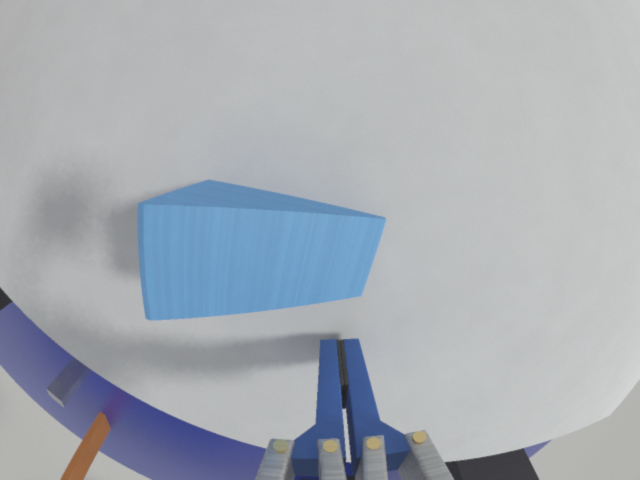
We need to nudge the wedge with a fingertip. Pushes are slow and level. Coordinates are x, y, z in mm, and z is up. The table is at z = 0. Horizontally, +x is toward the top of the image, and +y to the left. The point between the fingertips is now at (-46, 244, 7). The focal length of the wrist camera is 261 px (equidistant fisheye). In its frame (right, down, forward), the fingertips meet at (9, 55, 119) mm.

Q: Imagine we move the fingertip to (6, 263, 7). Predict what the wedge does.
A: It slides, and turns counterclockwise by about 20° (seen from above).

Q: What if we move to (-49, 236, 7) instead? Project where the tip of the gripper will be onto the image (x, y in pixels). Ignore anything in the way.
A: (354, 356)
